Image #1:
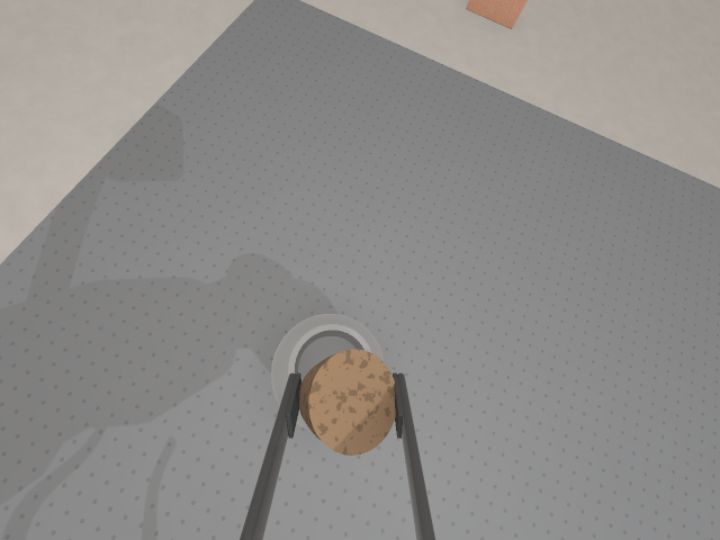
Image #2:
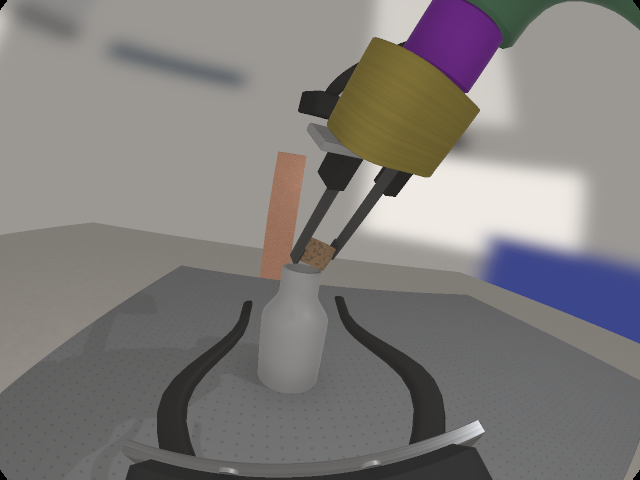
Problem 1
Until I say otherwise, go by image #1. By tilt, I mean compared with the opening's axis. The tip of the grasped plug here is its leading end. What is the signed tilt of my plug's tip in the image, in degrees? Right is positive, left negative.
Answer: -19°
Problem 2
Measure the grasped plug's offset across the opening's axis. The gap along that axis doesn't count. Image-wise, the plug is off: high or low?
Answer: Low
